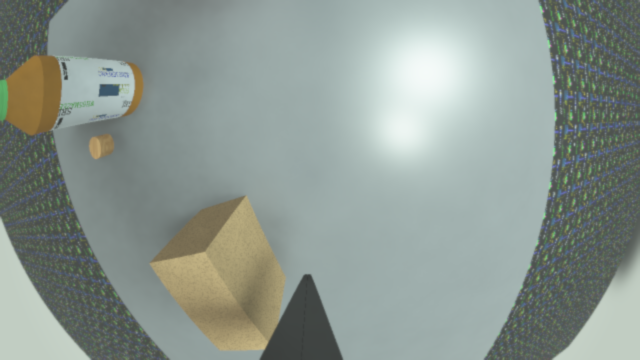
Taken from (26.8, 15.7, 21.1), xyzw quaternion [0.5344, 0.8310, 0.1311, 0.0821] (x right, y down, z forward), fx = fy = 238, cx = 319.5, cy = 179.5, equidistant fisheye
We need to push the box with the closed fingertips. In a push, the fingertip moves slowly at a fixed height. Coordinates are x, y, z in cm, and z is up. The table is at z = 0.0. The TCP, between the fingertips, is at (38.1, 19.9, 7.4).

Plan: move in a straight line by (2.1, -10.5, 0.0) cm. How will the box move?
It slides, and turns counterclockwise by about 40° (seen from above).

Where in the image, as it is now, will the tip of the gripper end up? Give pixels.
(176, 242)

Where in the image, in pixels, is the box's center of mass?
(230, 274)
